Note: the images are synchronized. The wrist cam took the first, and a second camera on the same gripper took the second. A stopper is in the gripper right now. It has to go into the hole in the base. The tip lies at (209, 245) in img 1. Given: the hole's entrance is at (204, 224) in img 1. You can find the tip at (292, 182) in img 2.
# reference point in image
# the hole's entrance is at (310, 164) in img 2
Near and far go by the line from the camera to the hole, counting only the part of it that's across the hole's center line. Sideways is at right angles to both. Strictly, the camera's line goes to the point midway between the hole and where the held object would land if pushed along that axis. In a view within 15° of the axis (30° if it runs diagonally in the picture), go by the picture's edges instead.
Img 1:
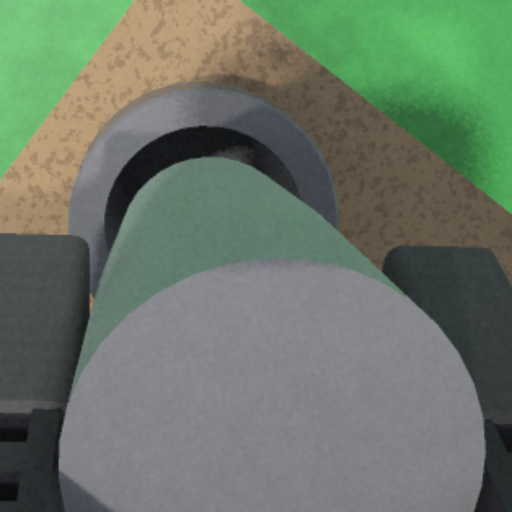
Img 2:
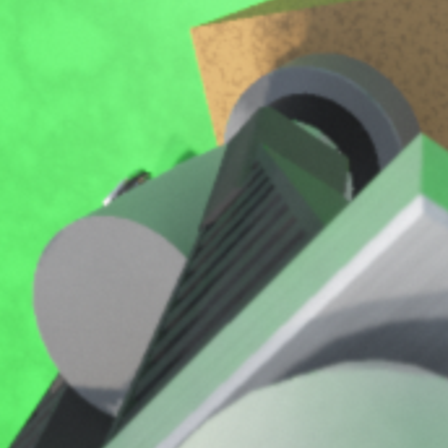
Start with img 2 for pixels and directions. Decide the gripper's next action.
It's lined up and straight, so push it straight in.
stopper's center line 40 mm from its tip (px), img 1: (272, 462)
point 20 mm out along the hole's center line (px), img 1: (222, 285)
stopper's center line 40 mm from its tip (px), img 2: (123, 321)
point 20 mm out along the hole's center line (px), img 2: (247, 216)
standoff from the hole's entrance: 0.0069 m
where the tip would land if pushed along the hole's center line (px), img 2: (312, 166)
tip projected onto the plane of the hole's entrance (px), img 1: (204, 227)
